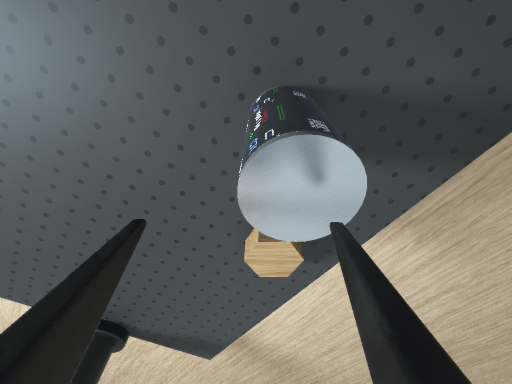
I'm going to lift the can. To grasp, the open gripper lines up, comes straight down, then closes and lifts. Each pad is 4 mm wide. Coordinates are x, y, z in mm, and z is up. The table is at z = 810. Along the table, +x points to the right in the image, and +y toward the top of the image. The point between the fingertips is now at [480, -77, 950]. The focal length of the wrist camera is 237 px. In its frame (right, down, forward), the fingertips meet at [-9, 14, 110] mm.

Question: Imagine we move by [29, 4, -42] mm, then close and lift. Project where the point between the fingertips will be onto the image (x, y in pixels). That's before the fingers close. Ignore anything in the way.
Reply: [292, 172]

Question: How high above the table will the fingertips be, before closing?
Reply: 98 mm

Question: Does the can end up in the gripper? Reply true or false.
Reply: true

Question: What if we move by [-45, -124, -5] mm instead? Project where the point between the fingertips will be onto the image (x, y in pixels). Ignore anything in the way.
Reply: [186, 340]

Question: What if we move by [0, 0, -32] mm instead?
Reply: [242, 186]

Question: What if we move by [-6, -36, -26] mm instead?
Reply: [234, 239]

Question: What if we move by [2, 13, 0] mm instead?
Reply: [239, 200]

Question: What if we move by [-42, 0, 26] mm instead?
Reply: [117, 268]

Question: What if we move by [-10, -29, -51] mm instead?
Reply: [231, 206]

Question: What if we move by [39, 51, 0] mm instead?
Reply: [344, 111]

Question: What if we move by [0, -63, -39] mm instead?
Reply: [245, 253]
